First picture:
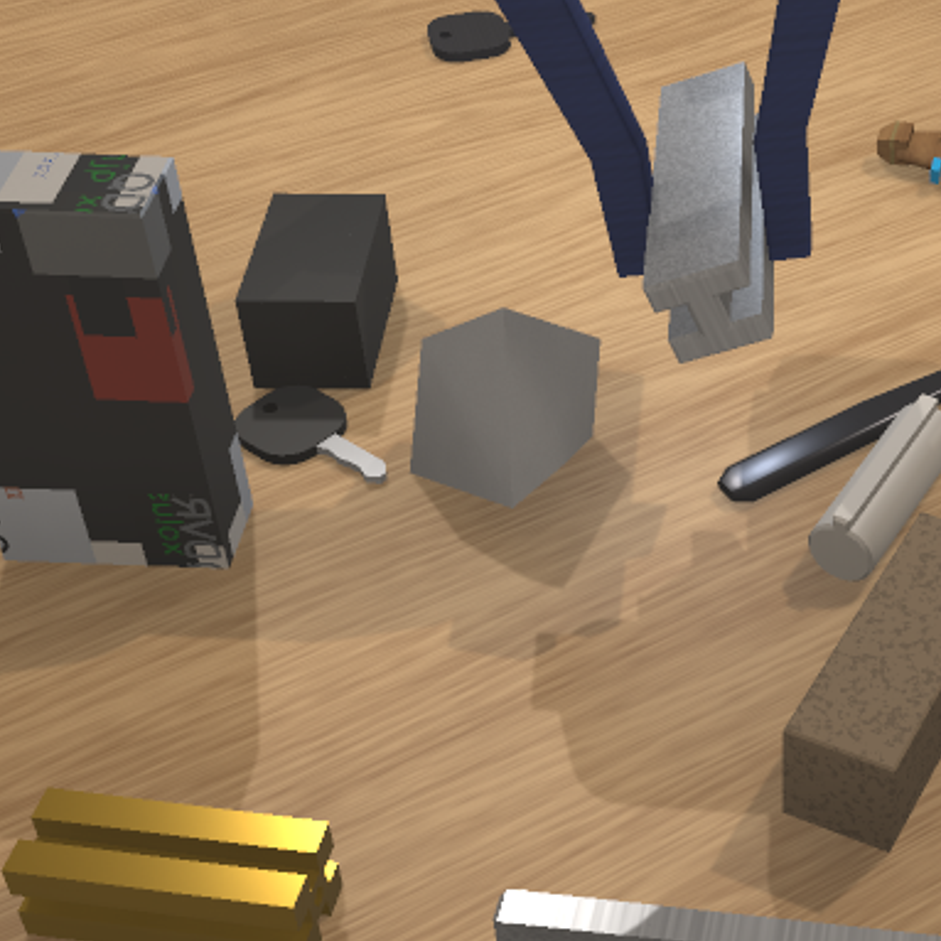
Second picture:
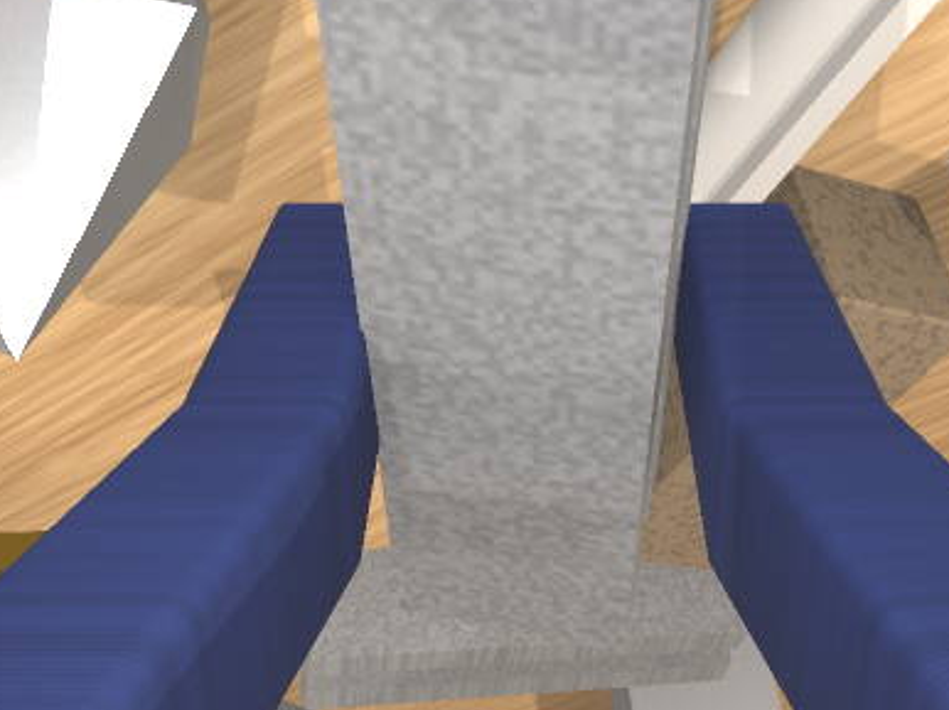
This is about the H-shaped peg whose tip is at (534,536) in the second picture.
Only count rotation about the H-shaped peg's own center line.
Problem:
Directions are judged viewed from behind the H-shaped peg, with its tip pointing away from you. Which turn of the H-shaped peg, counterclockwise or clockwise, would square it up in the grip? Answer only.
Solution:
counterclockwise
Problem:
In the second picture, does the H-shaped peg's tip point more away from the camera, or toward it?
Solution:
away
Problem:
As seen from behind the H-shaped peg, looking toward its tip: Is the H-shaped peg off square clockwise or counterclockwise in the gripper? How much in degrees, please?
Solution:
clockwise, 12.0°
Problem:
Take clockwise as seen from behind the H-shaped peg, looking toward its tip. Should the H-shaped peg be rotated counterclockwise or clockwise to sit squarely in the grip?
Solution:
counterclockwise
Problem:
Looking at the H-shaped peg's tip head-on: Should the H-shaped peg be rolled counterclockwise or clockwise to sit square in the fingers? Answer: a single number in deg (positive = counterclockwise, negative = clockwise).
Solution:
-12.0
